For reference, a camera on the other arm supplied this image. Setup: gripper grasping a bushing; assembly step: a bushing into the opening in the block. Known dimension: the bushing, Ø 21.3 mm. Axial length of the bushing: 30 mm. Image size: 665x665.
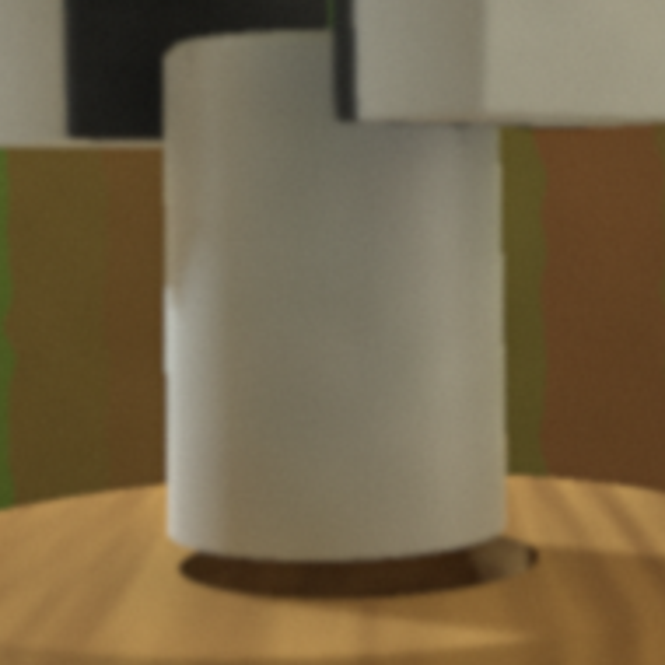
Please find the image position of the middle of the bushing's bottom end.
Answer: x=338, y=525

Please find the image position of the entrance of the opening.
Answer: x=359, y=558

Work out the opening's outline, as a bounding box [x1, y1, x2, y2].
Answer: [178, 525, 539, 599]

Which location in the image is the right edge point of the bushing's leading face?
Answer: x=505, y=521

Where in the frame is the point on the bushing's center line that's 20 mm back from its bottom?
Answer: x=333, y=209

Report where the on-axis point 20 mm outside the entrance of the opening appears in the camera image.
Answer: x=352, y=246

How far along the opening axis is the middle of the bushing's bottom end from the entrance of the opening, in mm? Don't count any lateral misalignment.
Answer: 2.4 mm

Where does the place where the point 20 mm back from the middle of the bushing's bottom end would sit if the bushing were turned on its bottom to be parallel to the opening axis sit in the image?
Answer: x=331, y=210

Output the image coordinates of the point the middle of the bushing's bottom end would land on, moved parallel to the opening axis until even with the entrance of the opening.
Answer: x=339, y=563
